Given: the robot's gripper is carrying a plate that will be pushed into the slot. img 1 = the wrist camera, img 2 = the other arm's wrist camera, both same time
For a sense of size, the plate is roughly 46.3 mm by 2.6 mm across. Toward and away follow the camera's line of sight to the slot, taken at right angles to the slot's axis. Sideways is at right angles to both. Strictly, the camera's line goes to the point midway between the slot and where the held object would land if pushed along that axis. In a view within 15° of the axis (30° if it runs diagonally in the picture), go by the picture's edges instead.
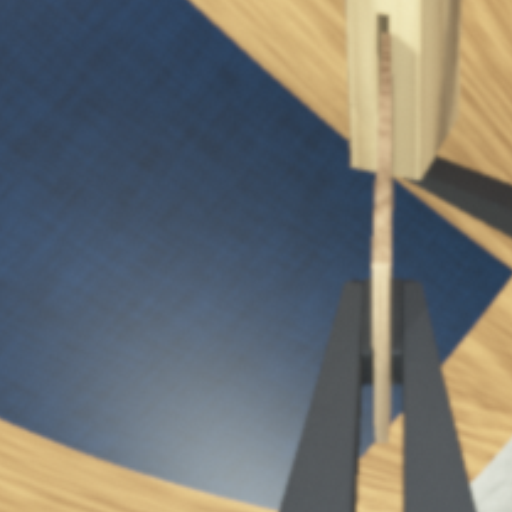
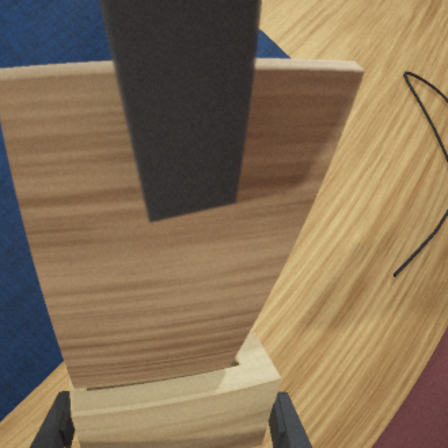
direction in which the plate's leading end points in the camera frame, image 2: [-0.05, 0.76, 0.65]
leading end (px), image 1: (387, 109)
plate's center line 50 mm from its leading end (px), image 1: (385, 212)
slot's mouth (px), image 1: (383, 92)
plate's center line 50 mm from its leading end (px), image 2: (167, 288)
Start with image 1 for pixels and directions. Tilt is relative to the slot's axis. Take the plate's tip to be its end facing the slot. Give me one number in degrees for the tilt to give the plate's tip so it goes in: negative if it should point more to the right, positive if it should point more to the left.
-16°
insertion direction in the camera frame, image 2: [0.03, 0.94, 0.35]
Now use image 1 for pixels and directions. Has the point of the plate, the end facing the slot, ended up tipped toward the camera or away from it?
Away from it
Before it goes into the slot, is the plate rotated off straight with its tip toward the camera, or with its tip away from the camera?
It's rotated with its tip away from the camera.
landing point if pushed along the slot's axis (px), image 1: (391, 104)
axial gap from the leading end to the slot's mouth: 0.28 cm
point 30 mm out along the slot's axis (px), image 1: (338, 143)
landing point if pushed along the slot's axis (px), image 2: (153, 382)
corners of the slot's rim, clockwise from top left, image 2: (85, 380), (236, 356), (239, 364), (85, 389)
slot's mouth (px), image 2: (163, 374)
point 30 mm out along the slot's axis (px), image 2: (162, 300)
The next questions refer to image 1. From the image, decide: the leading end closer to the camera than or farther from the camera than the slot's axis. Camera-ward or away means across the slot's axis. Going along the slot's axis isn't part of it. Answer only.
farther
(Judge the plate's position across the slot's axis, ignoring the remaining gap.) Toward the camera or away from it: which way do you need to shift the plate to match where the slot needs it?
Toward
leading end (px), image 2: (152, 376)
